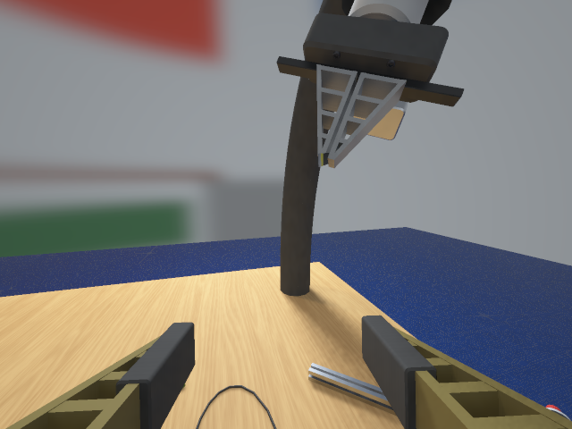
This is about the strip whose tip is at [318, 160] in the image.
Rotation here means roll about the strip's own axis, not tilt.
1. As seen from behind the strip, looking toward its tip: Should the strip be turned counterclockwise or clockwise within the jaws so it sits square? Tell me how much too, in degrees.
Counterclockwise, 20°
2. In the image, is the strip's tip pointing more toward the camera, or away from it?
Toward
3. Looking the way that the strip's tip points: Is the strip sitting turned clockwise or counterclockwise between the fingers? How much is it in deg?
Clockwise, 20°
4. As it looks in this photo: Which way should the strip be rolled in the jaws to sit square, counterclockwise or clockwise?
Clockwise
